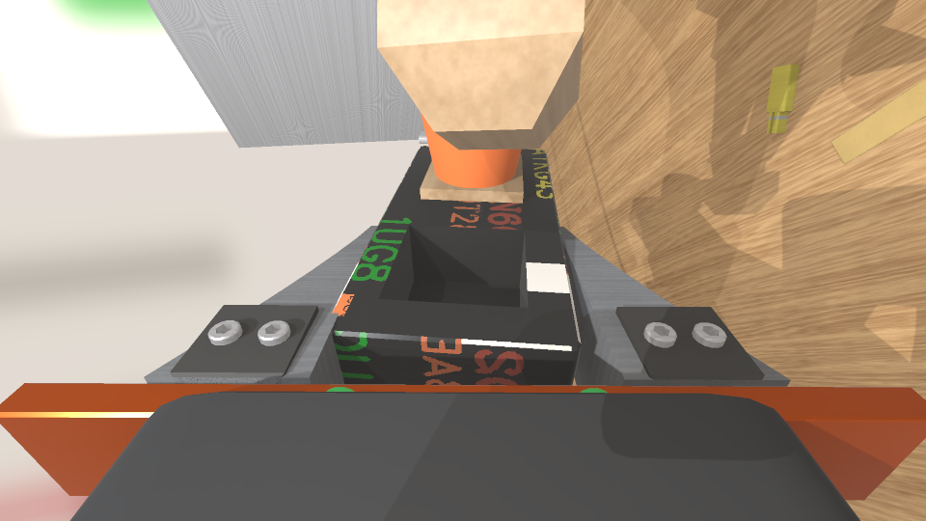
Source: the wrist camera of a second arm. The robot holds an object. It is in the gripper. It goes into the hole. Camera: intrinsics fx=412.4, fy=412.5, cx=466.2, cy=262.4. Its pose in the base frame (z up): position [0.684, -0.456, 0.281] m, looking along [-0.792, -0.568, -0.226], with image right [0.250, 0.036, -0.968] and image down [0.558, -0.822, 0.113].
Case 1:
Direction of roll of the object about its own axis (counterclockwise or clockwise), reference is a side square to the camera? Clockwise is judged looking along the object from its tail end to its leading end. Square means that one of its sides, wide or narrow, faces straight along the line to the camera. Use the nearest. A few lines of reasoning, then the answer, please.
Across its leading end, its midline runs from (447, 141) to (535, 139)
Square to the camera, that would run from (446, 140) to (535, 141)
So it's rolled about 11° clockwise
=> Clockwise

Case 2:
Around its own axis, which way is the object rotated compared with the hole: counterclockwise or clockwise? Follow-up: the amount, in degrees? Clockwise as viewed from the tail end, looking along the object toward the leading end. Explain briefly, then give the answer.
Across its leading end, its midline runs from (447, 141) to (535, 139)
Matched to the hole, that would run from (446, 140) to (535, 141)
So it's rolled about 9° clockwise
=> Clockwise, 9°

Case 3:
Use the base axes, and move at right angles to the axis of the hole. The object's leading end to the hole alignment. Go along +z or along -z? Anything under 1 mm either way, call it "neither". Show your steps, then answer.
Move right ≈ -5.5 mm, along [0.27, 0.04, -0.96]
Move farther from the camera ≈ 5.0 mm, along [-0.96, 0.01, -0.27]
z: -5.5 × -0.96 + 5.0 × -0.27 = 3.9 mm
=> +z

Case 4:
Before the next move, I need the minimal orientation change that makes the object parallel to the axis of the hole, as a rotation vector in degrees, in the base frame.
[9, 1, -29]

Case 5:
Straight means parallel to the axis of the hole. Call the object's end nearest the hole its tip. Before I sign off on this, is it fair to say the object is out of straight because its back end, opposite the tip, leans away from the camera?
Yes

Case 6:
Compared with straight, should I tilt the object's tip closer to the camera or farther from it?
Farther from the camera.

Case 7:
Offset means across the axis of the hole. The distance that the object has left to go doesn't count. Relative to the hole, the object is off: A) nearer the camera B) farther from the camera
A

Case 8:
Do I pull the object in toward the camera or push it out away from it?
Push it out away from the camera, 5.0 mm.

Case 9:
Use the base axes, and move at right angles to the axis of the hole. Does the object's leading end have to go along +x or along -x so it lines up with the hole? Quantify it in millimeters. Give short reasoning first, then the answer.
Move right ≈ -5.5 mm, along [0.27, 0.04, -0.96]
Move farther from the camera ≈ 5.0 mm, along [-0.96, 0.01, -0.27]
x: -5.5 × 0.27 + 5.0 × -0.96 = -6.3 mm
=> -x, 6.3 mm

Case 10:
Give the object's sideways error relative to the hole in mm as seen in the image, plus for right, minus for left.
+5.5 mm

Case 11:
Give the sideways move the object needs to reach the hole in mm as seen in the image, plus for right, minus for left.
-5.5 mm

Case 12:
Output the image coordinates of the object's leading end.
(490, 140)

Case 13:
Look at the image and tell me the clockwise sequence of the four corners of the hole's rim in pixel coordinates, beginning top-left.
(409, 224), (524, 230), (528, 307), (378, 298)

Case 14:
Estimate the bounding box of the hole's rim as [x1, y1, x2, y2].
[378, 224, 528, 307]

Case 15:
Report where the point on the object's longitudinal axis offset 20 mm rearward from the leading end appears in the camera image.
(494, 14)

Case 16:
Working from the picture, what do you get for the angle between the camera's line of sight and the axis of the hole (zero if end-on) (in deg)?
55°

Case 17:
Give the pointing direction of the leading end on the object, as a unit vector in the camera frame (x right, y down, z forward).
[-0.03, 1.00, 0.09]

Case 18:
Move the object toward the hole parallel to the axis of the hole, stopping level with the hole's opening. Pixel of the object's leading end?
(486, 274)
